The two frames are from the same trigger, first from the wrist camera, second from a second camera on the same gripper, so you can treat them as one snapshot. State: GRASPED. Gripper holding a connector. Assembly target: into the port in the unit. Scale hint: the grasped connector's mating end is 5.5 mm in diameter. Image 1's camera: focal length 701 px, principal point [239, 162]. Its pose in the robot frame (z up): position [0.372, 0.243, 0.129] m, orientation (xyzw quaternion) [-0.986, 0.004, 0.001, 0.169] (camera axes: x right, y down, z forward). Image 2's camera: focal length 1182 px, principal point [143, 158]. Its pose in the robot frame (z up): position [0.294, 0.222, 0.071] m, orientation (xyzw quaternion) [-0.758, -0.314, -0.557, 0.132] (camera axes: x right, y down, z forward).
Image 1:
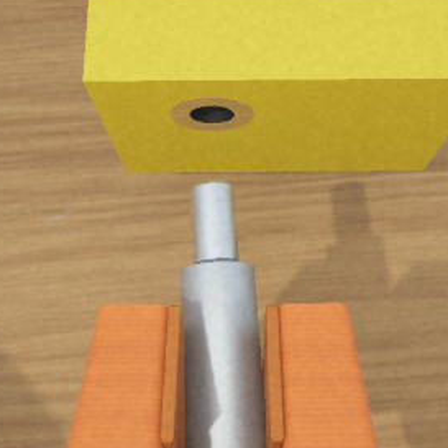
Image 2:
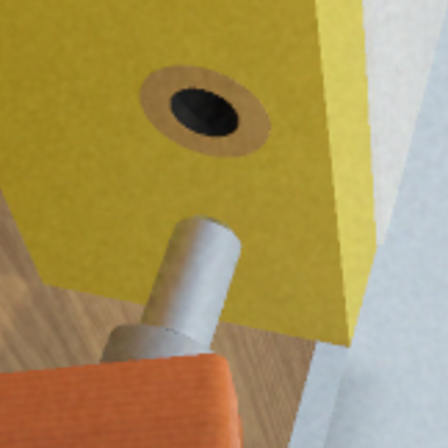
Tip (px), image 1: [211, 183]
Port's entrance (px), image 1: [212, 114]
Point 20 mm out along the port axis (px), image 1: [211, 258]
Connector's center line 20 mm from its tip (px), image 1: [221, 345]
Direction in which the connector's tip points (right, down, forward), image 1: [-0.07, -0.94, 0.33]
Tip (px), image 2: [210, 229]
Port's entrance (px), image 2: [204, 112]
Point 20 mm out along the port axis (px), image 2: [124, 312]
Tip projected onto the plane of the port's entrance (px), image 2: [250, 120]
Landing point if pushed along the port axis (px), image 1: [212, 102]
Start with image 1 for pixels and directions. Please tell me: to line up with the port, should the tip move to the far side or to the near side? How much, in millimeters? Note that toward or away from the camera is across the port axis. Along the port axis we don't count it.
4.1 mm to the far side
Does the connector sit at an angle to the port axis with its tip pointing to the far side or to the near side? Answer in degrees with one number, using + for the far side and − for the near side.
0.2
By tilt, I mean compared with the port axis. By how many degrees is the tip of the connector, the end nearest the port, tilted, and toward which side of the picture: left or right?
3.7° to the left
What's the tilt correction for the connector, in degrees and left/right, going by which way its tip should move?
3.7° right
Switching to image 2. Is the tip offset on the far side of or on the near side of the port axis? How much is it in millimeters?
1.3 mm to the near side
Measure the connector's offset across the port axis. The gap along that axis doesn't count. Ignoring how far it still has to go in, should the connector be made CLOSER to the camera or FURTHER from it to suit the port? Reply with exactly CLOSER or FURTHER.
FURTHER
